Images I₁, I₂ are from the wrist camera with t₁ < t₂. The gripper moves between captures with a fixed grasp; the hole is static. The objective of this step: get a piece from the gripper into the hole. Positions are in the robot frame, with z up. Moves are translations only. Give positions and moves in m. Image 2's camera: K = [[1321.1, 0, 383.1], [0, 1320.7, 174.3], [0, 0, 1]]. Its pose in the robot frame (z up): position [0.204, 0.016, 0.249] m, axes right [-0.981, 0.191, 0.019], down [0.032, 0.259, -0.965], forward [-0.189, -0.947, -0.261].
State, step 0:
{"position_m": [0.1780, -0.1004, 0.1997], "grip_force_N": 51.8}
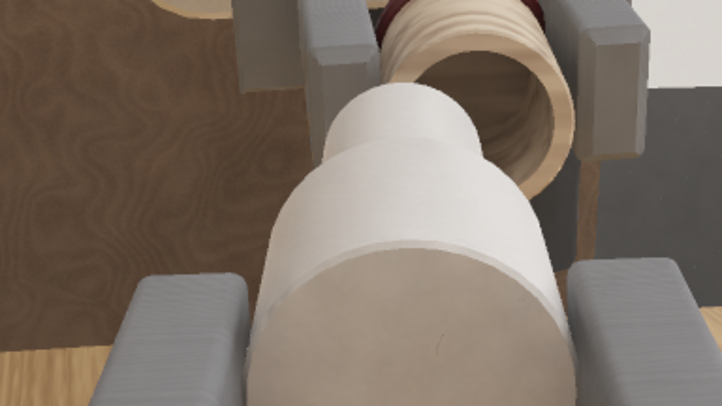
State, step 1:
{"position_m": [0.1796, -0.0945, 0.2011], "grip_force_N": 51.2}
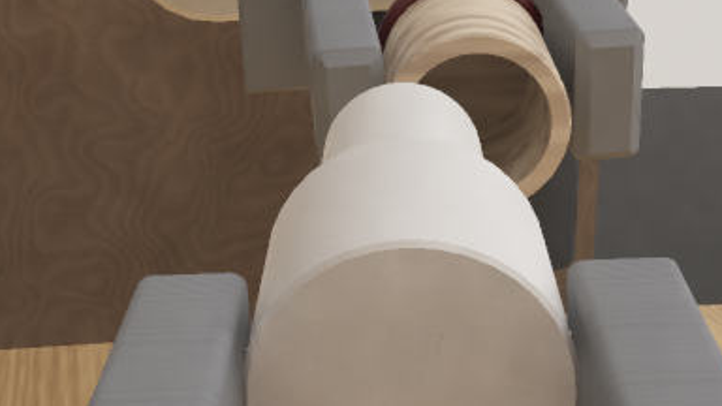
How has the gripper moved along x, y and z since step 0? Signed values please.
[0.0016, 0.0059, 0.0014]
